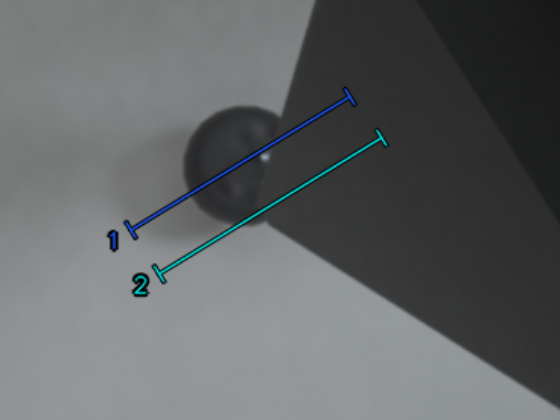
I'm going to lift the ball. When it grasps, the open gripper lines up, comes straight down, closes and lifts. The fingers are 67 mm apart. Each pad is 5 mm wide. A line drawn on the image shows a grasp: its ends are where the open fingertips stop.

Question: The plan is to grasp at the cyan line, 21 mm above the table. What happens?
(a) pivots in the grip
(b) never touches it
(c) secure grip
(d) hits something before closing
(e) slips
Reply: e
